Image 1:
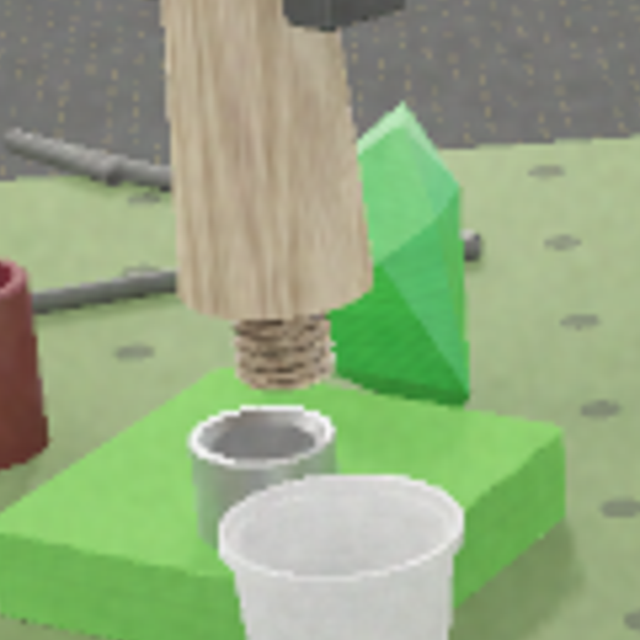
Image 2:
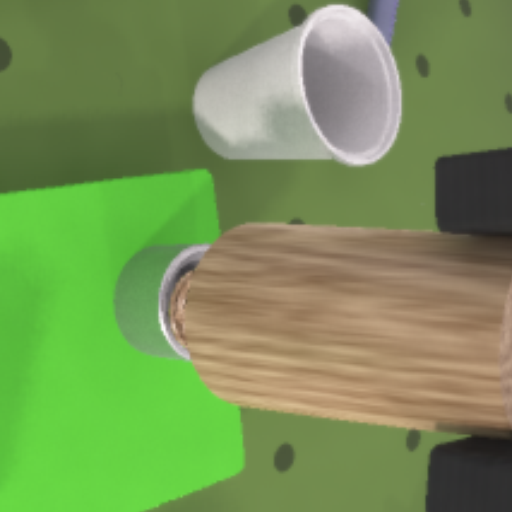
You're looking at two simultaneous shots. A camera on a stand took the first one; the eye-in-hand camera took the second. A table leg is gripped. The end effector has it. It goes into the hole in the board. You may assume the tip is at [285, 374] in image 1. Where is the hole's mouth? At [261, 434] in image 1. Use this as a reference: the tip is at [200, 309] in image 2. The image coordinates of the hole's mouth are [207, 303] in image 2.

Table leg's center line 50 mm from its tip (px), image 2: [431, 330]
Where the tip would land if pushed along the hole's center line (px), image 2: [176, 308]
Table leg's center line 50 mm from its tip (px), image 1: [254, 58]
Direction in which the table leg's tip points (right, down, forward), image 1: [0.07, 0.84, 0.55]

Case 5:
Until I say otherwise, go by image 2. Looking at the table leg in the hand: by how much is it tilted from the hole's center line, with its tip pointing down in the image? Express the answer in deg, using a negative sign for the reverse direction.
-1
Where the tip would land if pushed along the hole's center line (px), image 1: [289, 416]

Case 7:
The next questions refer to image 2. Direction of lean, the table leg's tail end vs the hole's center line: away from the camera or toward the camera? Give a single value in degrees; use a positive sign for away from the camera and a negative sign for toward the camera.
0

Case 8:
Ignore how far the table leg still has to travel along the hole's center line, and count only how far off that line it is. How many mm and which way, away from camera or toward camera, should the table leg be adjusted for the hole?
7.5 mm away from the camera.

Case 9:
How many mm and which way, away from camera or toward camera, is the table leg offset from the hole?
7.5 mm toward the camera.

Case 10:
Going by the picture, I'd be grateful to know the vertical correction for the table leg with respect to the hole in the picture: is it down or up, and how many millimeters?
Up, 1.3 mm

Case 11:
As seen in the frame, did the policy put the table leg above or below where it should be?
Below
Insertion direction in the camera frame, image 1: [0.05, 0.83, 0.56]
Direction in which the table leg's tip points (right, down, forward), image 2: [-0.49, -0.01, 0.87]

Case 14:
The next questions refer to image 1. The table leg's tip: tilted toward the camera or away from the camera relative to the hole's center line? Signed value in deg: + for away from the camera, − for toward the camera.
-1

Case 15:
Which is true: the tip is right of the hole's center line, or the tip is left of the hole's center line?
Right

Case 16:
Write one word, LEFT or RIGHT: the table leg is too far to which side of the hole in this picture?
RIGHT
